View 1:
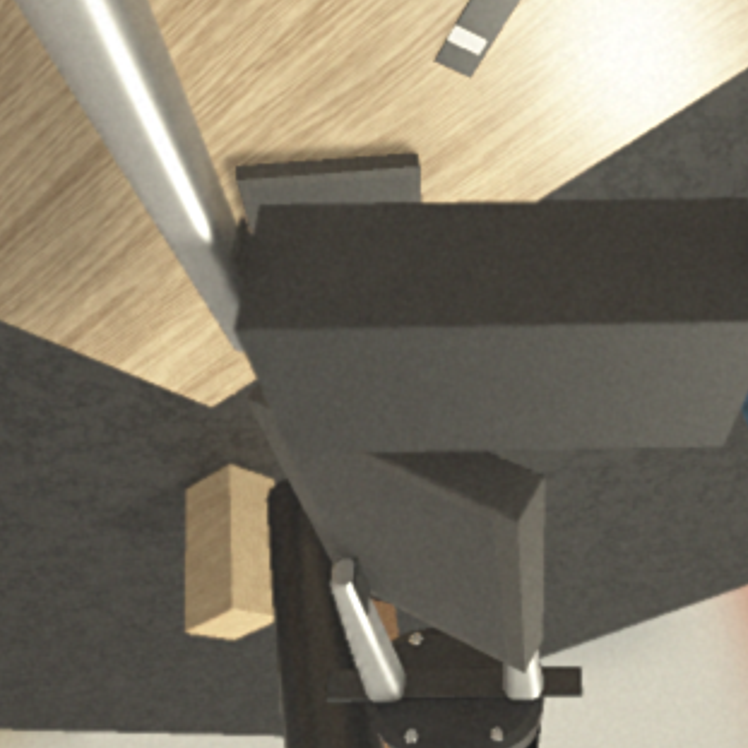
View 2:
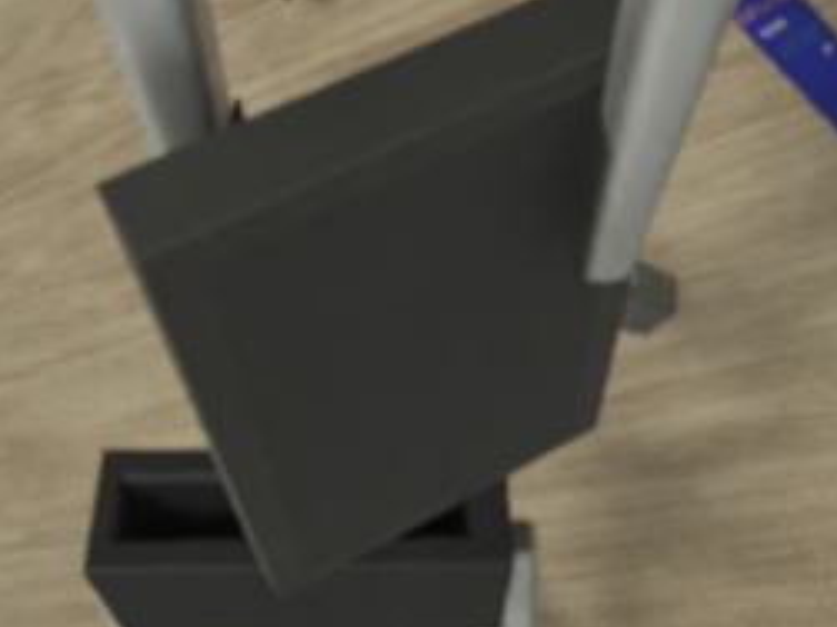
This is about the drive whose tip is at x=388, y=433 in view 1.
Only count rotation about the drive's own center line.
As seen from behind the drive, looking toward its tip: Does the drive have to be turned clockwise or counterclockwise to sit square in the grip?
clockwise

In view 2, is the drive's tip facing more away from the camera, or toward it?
away

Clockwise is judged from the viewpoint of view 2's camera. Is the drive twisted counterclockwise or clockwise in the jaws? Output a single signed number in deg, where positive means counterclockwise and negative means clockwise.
29
